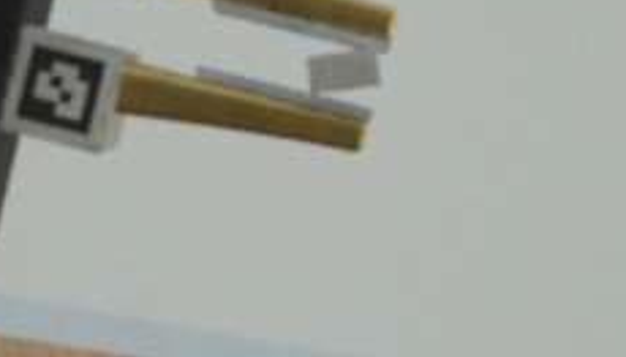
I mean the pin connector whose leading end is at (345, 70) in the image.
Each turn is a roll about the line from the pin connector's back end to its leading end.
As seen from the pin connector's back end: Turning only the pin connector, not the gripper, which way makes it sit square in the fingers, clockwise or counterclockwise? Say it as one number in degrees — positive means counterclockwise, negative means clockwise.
+22
